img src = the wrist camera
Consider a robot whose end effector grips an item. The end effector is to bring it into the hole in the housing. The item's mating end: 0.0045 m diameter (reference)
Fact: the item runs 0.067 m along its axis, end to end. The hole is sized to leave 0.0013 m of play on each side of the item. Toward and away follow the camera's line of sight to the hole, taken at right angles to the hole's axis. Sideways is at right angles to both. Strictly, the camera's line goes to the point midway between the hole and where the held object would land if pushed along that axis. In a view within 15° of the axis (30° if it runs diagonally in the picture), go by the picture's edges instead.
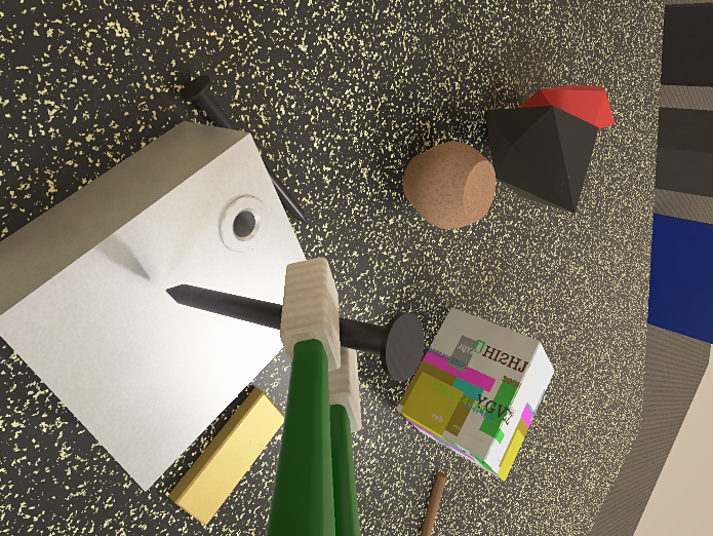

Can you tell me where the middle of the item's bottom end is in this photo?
x=166, y=290

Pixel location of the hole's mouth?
x=246, y=224

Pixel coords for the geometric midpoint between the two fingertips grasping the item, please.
x=323, y=311

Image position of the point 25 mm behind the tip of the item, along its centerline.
x=233, y=306

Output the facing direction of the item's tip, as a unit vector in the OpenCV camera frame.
[-0.73, 0.00, 0.69]

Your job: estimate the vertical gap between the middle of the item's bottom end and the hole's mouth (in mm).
2

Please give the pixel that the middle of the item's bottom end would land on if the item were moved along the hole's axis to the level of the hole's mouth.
x=163, y=287

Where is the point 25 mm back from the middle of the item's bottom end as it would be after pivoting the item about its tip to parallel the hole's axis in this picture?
x=229, y=329

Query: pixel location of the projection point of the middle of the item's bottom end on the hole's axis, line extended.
x=250, y=226

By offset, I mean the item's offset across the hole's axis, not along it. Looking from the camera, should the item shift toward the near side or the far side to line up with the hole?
Far side

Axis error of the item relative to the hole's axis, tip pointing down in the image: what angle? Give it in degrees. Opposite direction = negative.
10

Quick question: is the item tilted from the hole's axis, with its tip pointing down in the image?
Yes
